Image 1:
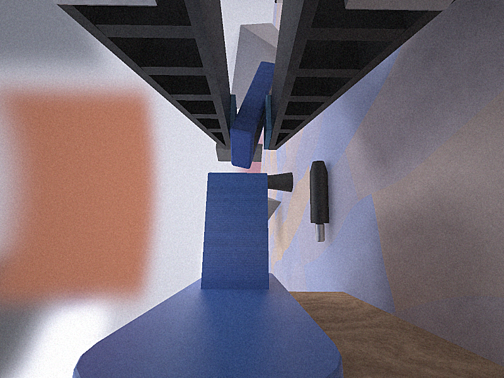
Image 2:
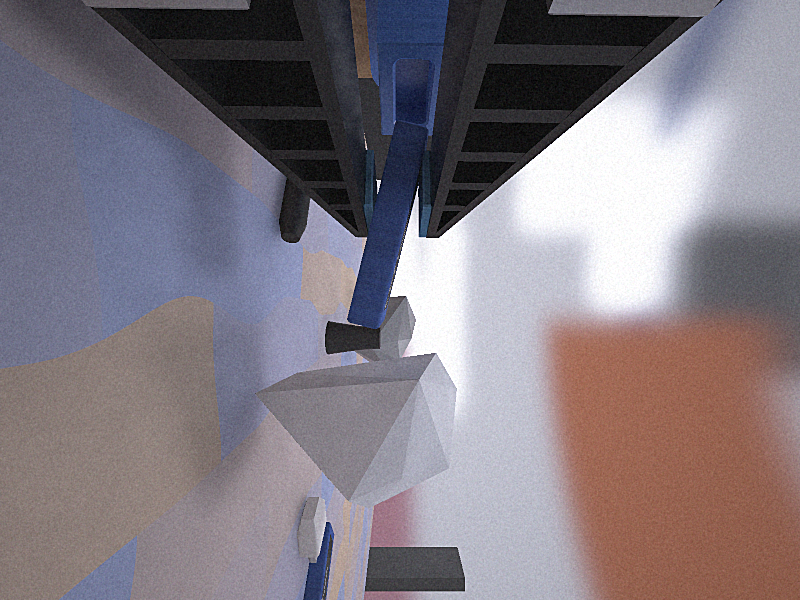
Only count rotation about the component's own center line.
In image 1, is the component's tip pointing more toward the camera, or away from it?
Toward
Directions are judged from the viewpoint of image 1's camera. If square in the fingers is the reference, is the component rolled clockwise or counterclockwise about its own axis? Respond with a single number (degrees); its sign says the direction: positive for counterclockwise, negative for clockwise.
-2
